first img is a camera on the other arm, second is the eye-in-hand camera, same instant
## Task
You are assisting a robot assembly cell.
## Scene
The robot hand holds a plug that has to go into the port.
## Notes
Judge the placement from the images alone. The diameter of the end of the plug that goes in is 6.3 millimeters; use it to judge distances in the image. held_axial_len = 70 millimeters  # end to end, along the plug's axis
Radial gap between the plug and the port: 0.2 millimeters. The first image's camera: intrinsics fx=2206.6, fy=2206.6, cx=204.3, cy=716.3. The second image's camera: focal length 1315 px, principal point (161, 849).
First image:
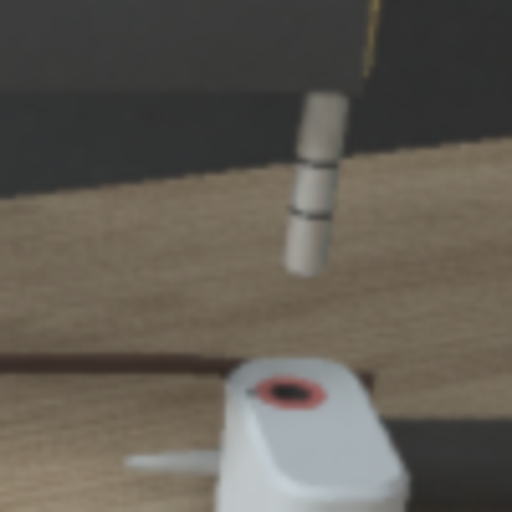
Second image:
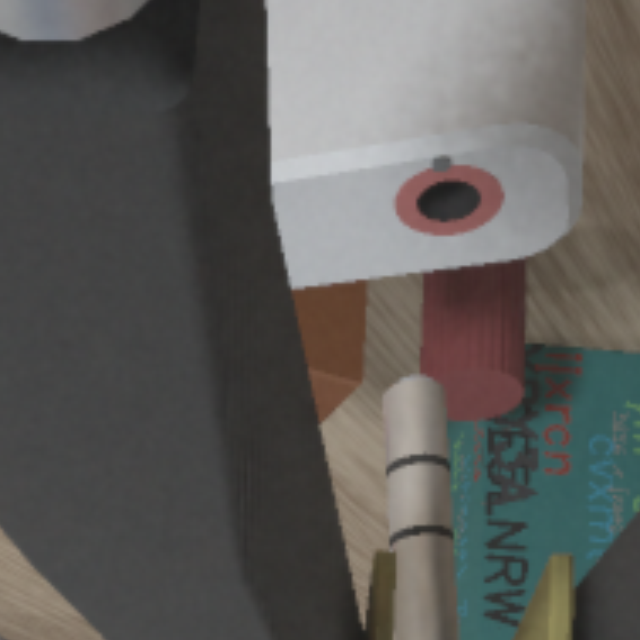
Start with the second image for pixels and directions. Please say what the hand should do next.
Tilt the plug's back end 5° left, pivoting on its tip. Shift the plug 2.9 mm right. Then guide it straight in.
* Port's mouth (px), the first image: (290, 393)
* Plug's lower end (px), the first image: (303, 271)
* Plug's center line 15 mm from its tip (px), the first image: (316, 172)
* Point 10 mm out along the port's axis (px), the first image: (296, 334)
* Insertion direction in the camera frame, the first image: [-0.08, 0.81, 0.58]
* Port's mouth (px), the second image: (448, 201)
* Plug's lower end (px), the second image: (413, 386)
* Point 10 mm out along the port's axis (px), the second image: (445, 286)
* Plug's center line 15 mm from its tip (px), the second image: (420, 523)
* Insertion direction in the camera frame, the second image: [0.07, -0.98, 0.17]
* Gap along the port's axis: 21.5 mm
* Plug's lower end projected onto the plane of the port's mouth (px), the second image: (420, 200)
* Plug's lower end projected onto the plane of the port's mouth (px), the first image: (289, 401)

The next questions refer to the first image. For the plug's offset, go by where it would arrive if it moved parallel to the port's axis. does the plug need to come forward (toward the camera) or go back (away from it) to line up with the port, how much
back, 2.9 mm

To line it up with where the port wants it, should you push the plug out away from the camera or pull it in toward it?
Push out

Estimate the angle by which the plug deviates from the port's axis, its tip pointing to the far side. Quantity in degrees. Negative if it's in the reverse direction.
-5

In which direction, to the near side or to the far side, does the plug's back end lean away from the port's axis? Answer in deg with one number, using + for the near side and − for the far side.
-5
